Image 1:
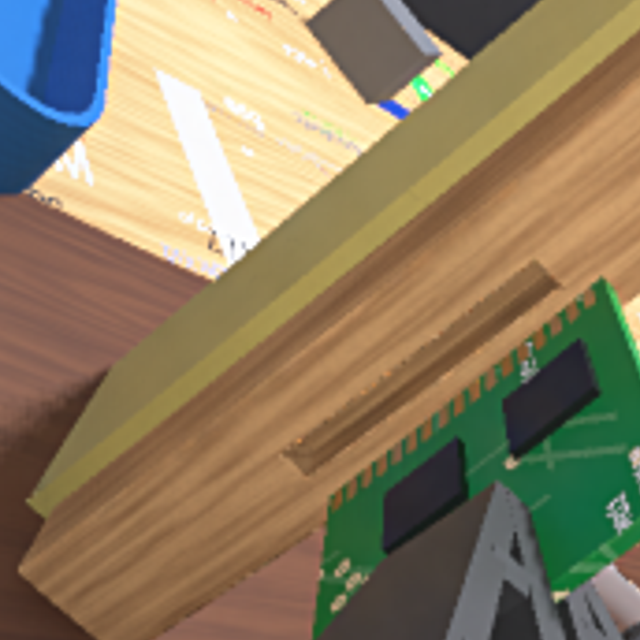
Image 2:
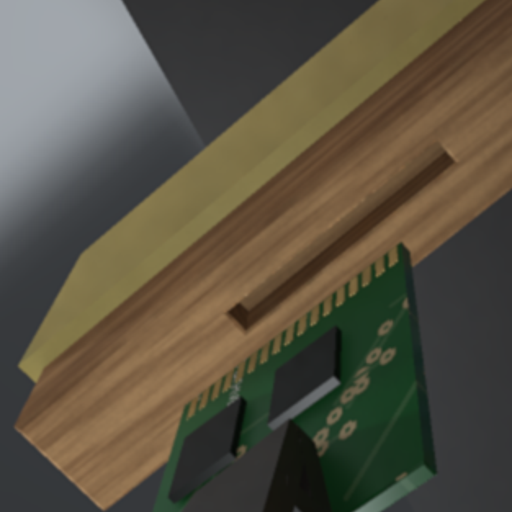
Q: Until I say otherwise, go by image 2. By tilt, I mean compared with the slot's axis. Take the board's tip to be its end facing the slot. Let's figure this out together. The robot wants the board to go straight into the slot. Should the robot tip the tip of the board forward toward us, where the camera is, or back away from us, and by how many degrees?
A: Back away from us, 2 degrees.
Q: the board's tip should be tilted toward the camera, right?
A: no
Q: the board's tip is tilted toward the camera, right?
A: yes
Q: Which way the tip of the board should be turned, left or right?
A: It should be turned to the left.
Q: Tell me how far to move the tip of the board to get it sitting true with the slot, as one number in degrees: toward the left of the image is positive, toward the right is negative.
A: 4°
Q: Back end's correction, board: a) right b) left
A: a
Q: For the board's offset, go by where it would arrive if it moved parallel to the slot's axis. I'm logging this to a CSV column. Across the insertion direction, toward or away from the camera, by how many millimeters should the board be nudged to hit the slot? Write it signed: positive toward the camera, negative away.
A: 5.4
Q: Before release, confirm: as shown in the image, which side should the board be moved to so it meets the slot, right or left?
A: Right
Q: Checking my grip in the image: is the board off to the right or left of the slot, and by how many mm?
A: Left, 6.5 mm
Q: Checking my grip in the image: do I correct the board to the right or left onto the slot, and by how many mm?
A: Right, 6.5 mm
